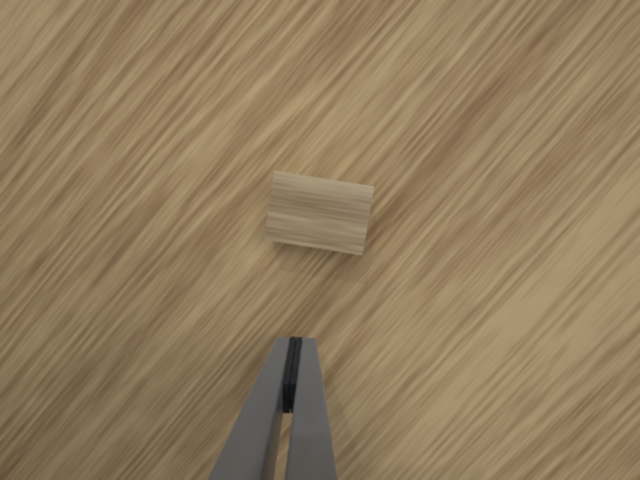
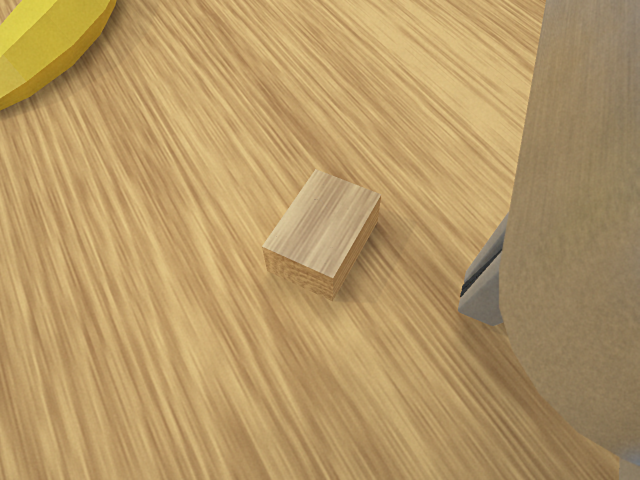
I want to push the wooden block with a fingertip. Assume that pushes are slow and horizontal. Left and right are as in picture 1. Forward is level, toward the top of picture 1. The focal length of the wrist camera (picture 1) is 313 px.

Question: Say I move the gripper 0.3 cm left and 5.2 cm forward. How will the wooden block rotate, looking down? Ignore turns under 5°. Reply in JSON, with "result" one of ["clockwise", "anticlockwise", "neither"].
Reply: {"result": "clockwise"}

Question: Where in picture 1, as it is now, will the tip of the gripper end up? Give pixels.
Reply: [288, 226]

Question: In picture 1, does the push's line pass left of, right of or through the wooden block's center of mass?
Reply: Left of it

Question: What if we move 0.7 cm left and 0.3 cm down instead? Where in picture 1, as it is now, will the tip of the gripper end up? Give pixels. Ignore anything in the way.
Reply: [280, 346]
